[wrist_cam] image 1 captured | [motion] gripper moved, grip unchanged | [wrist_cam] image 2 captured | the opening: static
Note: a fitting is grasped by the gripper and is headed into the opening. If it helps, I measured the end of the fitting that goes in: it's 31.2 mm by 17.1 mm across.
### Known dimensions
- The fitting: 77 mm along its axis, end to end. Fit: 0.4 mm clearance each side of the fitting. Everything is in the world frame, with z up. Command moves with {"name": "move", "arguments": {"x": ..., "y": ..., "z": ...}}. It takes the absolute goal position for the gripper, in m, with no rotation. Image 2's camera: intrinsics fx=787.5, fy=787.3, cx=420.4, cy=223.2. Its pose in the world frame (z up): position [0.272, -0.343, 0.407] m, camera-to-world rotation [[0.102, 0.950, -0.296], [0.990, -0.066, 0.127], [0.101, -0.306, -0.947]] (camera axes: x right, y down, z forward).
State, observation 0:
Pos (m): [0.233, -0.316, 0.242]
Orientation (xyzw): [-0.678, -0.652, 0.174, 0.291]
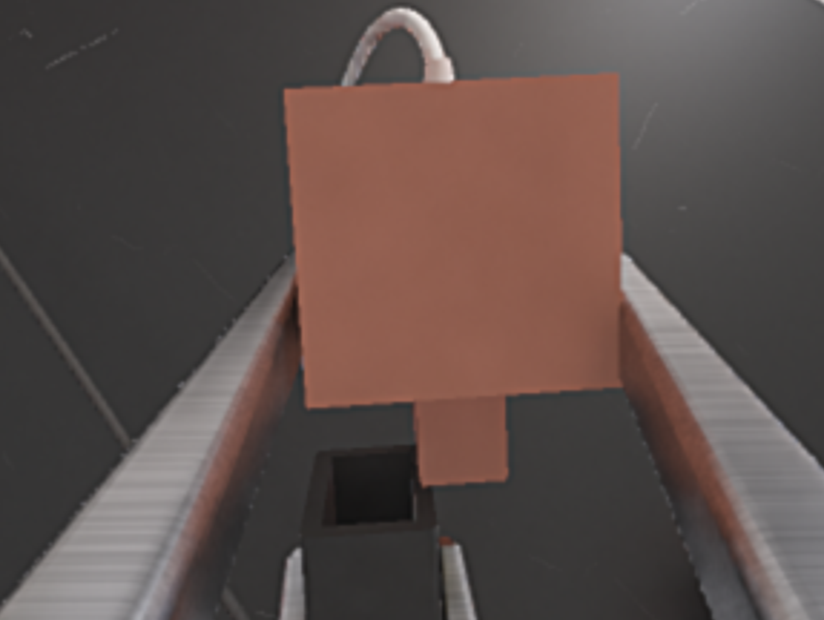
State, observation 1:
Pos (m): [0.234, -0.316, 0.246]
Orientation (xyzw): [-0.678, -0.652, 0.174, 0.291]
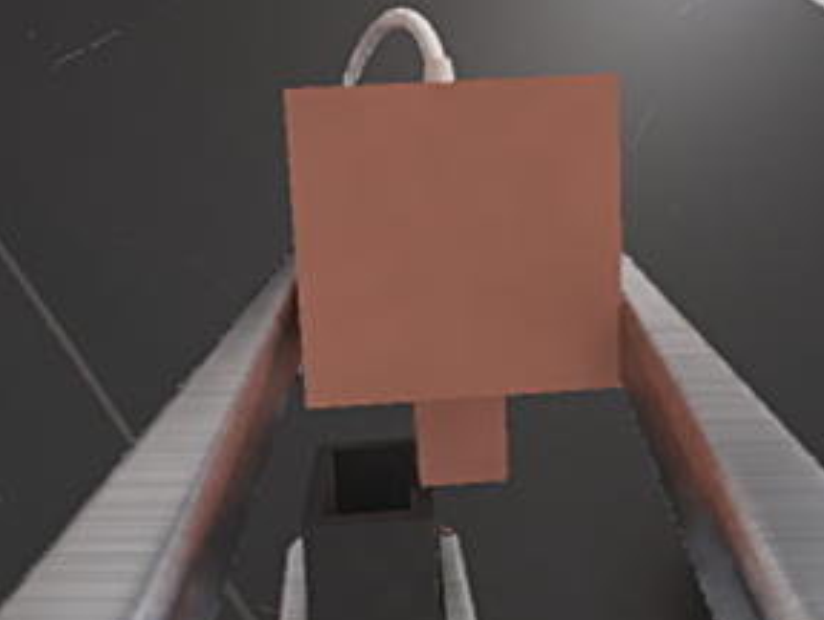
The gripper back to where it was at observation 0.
{"name": "move", "arguments": {"x": 0.233, "y": -0.316, "z": 0.242}}

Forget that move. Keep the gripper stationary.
{"name": "move", "arguments": {"x": 0.234, "y": -0.316, "z": 0.246}}
